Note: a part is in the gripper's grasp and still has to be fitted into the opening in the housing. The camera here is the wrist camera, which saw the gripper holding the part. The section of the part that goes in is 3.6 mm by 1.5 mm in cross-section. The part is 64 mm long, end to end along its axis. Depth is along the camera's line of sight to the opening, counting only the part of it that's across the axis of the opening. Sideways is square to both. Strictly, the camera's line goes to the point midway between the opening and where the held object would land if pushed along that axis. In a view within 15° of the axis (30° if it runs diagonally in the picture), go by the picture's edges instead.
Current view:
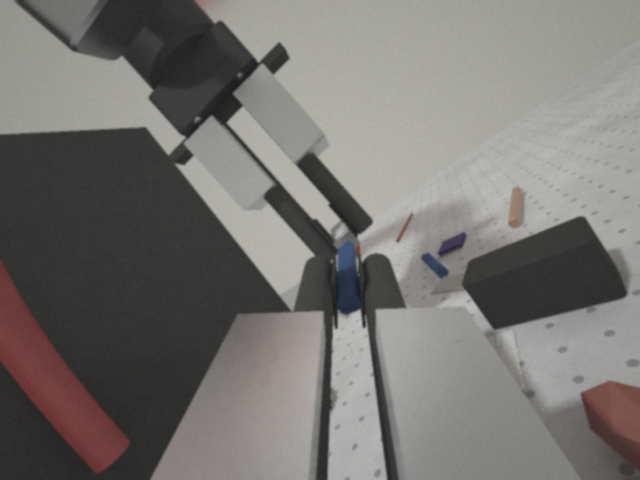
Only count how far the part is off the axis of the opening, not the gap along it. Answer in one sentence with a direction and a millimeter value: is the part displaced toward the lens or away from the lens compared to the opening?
It is displaced 2.5 mm toward the lens.
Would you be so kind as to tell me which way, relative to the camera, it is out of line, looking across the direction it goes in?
Toward the camera
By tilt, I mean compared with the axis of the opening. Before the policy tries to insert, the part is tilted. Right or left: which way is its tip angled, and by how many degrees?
Right, 6 degrees
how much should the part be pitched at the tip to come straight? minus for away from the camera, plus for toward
-3°
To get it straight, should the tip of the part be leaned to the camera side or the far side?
Lean it 3° to the far side.
